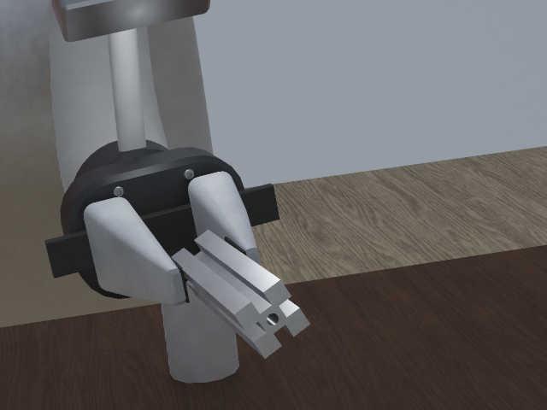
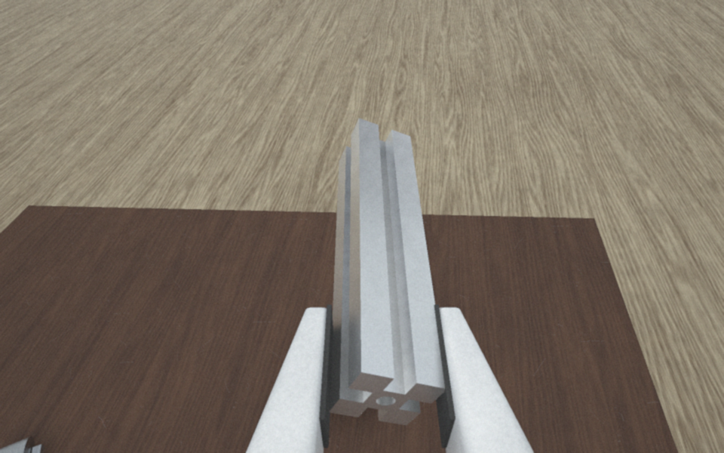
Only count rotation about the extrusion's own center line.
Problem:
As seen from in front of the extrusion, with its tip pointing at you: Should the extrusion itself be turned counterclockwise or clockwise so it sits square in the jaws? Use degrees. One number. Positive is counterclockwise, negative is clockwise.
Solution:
-22
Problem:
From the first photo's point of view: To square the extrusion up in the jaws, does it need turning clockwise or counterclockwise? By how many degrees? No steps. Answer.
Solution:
clockwise, 22°
